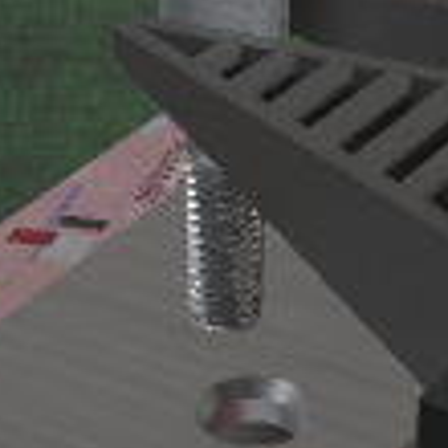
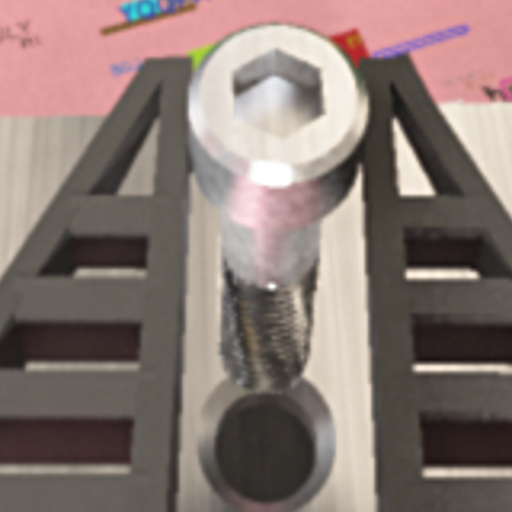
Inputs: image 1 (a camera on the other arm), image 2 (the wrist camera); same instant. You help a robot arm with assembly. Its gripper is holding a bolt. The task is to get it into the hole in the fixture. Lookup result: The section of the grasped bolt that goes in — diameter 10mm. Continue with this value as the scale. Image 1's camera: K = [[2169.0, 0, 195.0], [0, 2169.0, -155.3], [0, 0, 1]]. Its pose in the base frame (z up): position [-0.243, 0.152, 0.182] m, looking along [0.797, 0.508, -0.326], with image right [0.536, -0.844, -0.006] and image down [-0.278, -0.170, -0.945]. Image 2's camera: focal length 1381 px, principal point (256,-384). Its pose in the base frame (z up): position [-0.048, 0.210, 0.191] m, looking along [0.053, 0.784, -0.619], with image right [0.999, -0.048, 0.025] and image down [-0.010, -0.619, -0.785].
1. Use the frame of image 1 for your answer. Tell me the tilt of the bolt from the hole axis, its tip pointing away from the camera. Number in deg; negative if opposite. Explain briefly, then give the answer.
If it were straight, the bolt would be seen about 59° from end-on
It's seen about 59° from end-on
Its back end leans 59 - 59 = 0°
=> 0

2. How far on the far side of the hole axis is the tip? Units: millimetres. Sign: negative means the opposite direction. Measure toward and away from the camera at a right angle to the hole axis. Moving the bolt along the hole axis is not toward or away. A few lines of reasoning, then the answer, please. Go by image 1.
Image 1: tip at (225,314), hole at (254,410)
Image 2: tip at (264,347), hole at (266,437)
Let g be the gap along the axis, d the offset away from image 1's camera, and s the offset to the right in image 1
s ≈ -3.6 mm
In image 1 it looks 11.6 mm out along the axis: 0.83 g + 0.55 d = 11.6
In image 2 it looks -0.9 mm across the axis (right is positive): 0.78 d + 0.63 s = -0.9
Solving: g = 12.8 mm, d = 1.8 mm
=> 1.8

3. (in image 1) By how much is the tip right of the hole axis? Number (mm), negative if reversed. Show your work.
Tip at (225,314), hole at (254,410)
Gap along the axis ≈ 12.8 mm
Pushed straight in, it lands at (226,402)
Its miss has a component of 28.4 px left
Scale that way ≈ 7.89 px/mm
Offset = 28.4 / 7.89 = 3.6 mm
=> -3.6
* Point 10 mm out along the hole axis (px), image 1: (254,341)
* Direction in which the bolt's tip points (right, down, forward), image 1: [0.01, 0.94, 0.33]
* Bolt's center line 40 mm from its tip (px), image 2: (275,143)
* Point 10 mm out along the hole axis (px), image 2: (269,398)
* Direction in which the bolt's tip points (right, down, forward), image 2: [-0.02, 0.78, 0.62]
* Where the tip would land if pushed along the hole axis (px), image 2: (261,399)

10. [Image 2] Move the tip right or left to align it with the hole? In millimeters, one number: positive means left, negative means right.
-0.8
